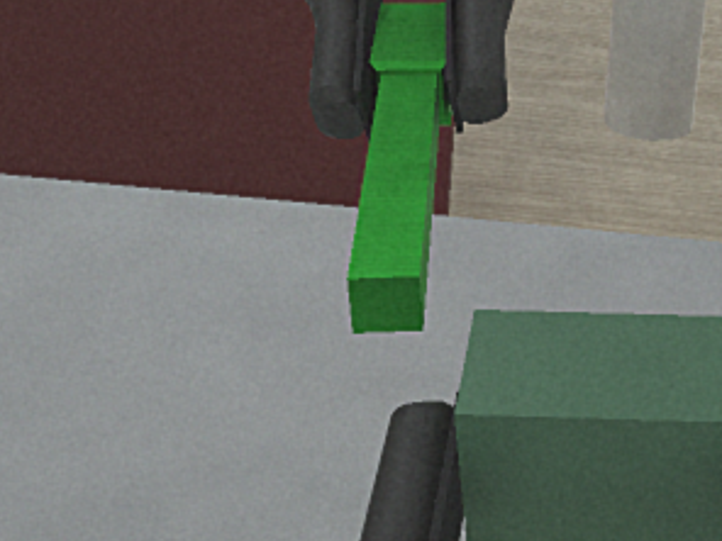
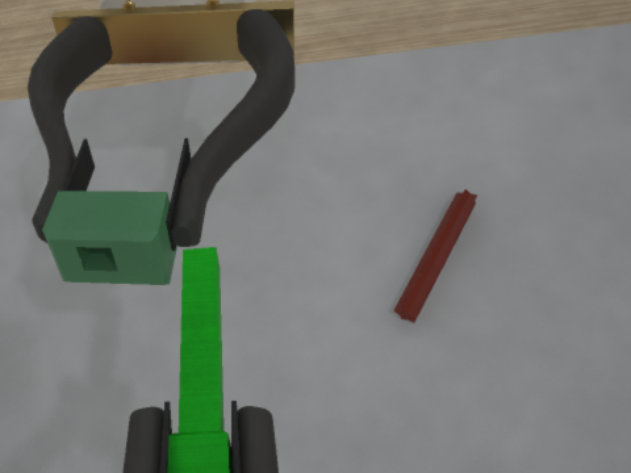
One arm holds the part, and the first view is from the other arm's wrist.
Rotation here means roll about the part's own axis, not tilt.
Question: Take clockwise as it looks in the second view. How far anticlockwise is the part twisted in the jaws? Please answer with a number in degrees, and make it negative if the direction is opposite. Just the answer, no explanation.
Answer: 6.0

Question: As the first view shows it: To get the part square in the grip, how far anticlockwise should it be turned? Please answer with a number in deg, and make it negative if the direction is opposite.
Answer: 6.0
